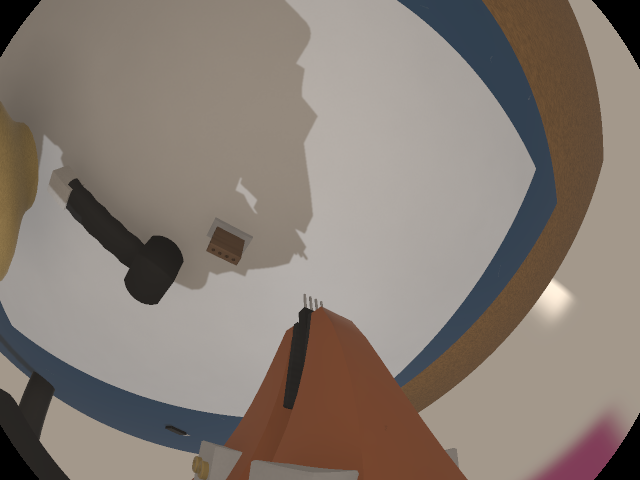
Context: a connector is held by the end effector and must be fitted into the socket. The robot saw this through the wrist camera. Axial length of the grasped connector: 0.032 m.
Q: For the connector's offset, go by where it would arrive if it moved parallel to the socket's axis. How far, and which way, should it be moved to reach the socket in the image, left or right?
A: 31.9 mm left
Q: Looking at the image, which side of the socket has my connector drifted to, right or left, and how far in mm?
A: Right, 31.9 mm
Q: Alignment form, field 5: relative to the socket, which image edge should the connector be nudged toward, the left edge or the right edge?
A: Left edge
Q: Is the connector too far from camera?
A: Yes
